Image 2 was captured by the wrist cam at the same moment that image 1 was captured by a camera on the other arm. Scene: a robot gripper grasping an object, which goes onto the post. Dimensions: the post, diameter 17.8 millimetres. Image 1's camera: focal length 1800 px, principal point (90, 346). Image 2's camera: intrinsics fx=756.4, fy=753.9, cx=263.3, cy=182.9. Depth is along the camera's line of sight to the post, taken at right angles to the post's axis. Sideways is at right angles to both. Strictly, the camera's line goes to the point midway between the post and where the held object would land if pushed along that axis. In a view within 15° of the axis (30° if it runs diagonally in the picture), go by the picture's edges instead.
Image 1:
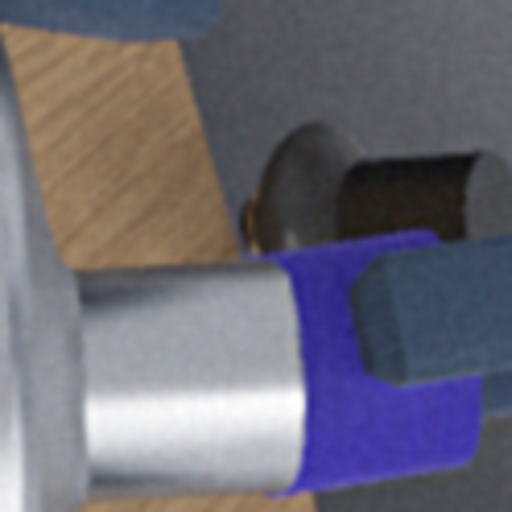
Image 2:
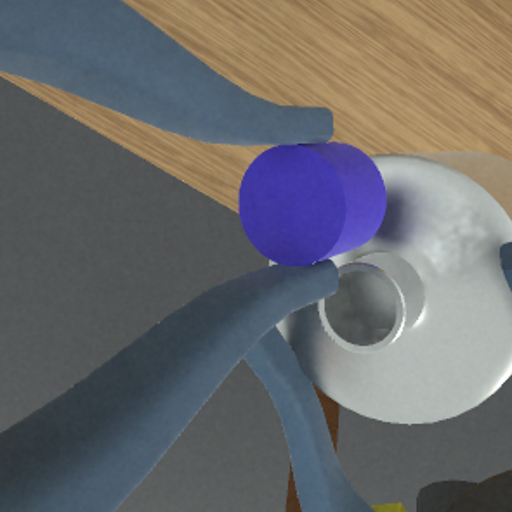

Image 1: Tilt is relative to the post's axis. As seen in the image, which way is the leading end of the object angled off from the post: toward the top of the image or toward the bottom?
bottom
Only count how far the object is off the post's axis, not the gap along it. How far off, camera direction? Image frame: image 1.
22 mm too far from the camera.
